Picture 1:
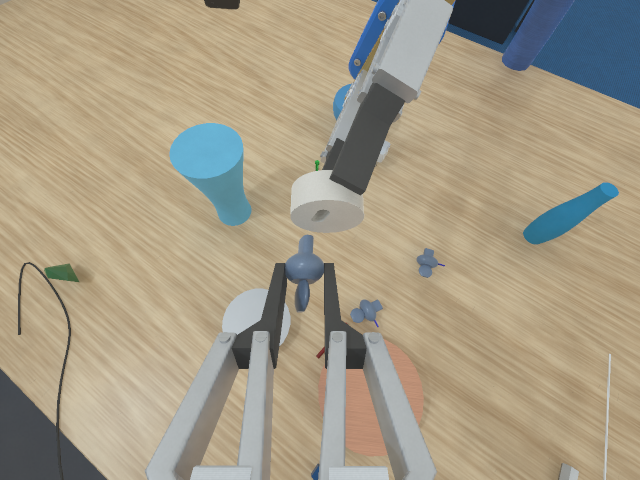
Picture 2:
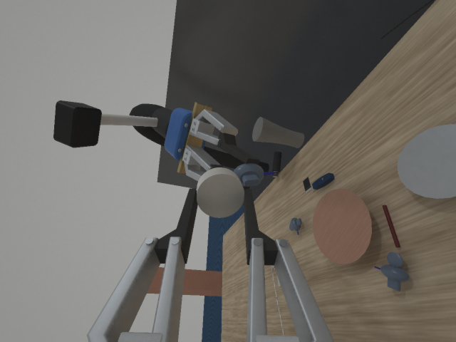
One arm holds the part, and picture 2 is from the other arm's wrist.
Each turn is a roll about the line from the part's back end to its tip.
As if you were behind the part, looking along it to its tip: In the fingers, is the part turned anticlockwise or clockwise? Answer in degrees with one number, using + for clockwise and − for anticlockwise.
21.8
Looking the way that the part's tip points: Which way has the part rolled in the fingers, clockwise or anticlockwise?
clockwise
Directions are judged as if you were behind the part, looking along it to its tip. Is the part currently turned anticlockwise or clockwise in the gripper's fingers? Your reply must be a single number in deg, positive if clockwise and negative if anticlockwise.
21.8
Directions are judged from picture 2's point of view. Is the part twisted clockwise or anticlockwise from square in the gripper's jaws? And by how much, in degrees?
21.8° anticlockwise
